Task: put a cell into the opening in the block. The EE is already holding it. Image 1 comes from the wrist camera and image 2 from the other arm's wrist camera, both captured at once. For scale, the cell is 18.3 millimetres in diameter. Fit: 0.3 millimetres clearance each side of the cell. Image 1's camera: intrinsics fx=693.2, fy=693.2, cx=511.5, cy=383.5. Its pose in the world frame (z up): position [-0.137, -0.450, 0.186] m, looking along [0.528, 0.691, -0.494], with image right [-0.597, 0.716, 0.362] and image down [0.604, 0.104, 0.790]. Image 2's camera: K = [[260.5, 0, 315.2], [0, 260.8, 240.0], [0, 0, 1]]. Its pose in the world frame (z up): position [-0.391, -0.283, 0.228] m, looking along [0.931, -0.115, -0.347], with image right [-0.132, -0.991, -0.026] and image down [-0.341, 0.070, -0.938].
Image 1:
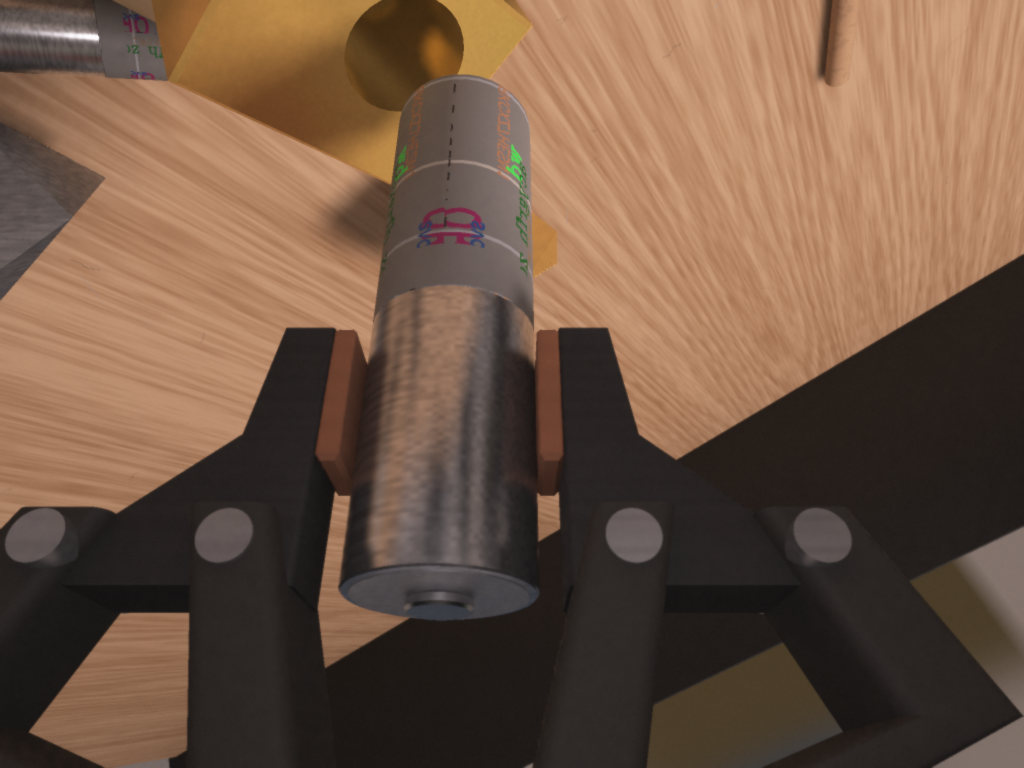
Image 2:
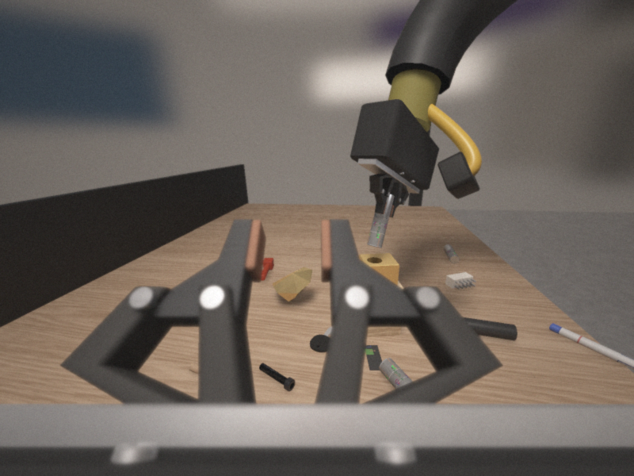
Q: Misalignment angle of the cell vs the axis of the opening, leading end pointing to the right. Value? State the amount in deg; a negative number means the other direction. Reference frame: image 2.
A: -10
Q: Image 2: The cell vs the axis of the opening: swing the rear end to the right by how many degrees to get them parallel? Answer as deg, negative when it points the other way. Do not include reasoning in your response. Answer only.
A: -10
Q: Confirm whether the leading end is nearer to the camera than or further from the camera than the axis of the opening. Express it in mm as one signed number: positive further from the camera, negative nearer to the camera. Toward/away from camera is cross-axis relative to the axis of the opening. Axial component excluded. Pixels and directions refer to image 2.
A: -2.4
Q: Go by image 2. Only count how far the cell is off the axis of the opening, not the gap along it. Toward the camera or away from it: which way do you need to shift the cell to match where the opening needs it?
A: Away
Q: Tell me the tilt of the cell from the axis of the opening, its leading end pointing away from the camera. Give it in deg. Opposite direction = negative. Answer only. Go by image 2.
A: -19
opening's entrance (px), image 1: (405, 56)
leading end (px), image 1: (465, 131)
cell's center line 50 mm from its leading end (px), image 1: (447, 450)
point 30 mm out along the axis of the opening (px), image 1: (470, 182)
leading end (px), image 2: (374, 246)
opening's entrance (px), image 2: (374, 260)
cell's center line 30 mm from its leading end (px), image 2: (380, 222)
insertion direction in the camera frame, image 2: [0.03, 0.94, 0.35]
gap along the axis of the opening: 20.0 mm
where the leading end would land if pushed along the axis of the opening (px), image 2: (373, 260)
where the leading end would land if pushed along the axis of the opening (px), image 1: (422, 52)
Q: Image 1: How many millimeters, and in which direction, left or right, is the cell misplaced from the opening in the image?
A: 2.6 mm, right
